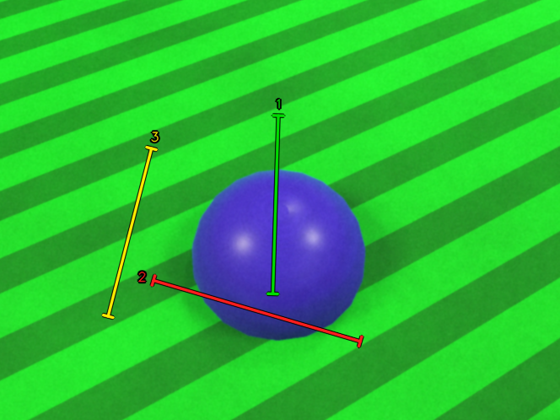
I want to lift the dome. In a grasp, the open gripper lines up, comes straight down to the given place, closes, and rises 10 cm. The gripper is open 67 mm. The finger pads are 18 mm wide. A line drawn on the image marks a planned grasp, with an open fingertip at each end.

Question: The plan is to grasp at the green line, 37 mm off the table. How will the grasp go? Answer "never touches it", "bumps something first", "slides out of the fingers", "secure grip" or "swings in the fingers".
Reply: never touches it
